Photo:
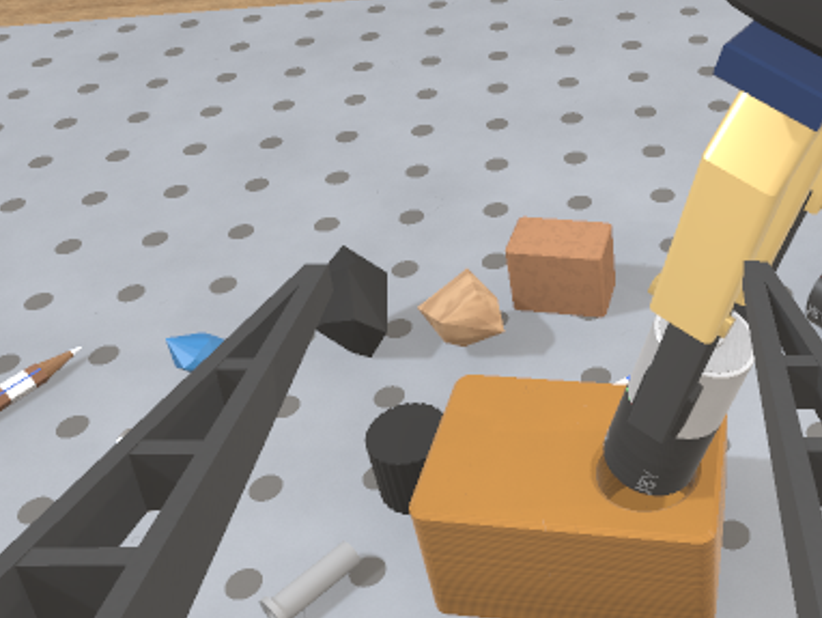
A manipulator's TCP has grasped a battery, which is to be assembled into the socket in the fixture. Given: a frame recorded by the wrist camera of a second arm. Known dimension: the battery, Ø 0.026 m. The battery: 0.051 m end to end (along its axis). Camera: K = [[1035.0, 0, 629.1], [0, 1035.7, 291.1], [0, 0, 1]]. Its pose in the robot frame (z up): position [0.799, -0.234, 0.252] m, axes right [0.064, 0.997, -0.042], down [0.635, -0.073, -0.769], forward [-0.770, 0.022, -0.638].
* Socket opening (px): (645, 467)
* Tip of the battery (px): (648, 456)
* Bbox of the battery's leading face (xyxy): [602, 417, 694, 496]
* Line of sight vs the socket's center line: 41°
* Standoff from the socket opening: 4.0 mm
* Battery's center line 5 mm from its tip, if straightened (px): (648, 443)
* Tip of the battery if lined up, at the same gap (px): (645, 457)
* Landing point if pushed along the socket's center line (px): (649, 465)
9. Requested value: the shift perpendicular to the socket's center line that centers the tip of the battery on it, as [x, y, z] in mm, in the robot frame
[0.5, -1.0, 0.0]
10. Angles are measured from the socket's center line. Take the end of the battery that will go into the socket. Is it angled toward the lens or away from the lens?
Away from the lens
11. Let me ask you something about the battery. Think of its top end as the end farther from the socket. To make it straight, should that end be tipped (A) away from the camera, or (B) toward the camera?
A
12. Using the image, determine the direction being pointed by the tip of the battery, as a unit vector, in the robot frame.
[-0.10, -0.30, -0.95]
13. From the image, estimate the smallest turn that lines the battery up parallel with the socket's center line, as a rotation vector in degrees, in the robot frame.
[17, -6, 0]
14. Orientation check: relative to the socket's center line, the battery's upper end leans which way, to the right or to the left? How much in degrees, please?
Right, 18°
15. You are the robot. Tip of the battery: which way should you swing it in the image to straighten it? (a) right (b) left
a
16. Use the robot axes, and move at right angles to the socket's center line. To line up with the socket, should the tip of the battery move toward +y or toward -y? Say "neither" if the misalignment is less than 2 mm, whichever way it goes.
neither
